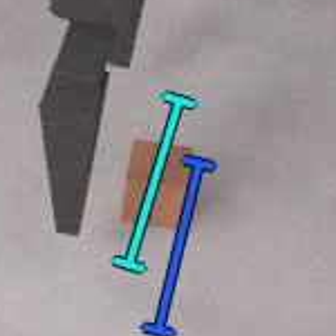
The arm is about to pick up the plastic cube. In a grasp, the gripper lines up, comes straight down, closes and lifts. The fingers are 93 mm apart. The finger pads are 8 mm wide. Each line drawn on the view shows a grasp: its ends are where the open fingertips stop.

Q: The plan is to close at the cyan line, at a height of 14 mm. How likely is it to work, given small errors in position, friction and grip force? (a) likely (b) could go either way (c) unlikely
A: a
